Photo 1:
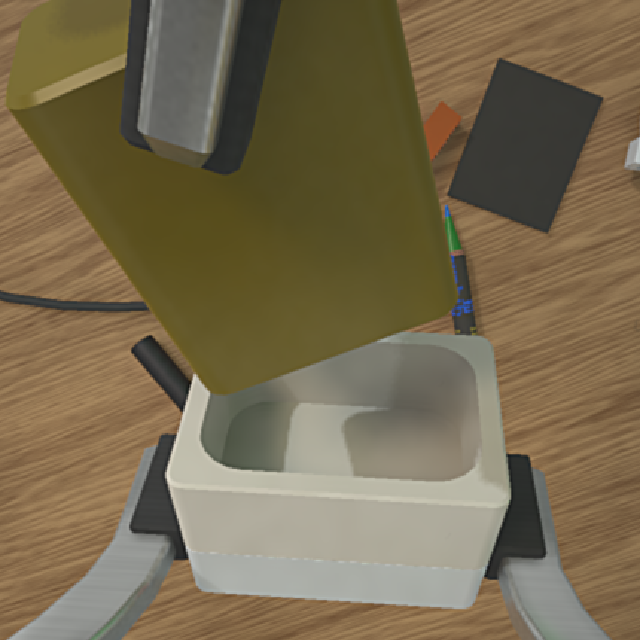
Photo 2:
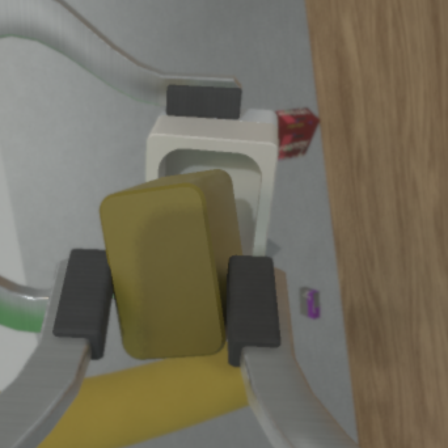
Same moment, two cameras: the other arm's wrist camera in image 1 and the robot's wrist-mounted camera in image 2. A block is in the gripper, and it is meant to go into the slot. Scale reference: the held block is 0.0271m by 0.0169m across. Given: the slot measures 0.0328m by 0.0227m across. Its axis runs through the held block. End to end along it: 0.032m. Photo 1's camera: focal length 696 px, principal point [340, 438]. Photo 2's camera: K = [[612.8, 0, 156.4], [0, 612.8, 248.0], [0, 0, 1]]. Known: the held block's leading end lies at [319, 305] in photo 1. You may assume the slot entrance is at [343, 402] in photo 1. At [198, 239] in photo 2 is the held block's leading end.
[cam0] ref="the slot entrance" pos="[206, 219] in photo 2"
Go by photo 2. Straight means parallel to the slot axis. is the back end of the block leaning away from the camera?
no
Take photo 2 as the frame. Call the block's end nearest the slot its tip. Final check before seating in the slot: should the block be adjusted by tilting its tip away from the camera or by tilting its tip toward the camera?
It should be adjusted by tilting its tip 16° toward the camera.
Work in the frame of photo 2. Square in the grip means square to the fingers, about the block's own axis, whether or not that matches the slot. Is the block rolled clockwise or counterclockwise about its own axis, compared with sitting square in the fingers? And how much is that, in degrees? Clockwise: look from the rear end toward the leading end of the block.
counterclockwise, 11°
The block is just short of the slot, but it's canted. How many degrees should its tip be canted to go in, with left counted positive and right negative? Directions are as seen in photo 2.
+8°
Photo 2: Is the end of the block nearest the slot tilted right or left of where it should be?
right
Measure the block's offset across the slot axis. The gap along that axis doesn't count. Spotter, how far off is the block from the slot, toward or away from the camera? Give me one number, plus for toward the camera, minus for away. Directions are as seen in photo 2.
+3 mm
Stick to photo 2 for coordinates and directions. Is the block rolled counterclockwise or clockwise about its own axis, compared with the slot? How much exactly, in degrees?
counterclockwise, 15°
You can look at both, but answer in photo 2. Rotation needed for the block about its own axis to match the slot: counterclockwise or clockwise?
clockwise
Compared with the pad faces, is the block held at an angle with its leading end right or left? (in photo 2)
right
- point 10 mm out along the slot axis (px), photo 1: [345, 339]
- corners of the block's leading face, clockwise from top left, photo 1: [201, 300], [417, 218], [460, 310], [212, 400]
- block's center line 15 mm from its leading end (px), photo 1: [267, 185]
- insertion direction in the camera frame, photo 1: [-0.02, 0.65, 0.76]
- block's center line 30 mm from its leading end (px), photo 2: [164, 272]
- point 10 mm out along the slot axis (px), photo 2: [201, 240]
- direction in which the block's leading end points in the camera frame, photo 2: [0.25, -0.19, 0.95]
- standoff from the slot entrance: 15 mm
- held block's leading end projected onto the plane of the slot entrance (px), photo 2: [205, 208]
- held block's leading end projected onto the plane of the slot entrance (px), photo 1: [320, 402]
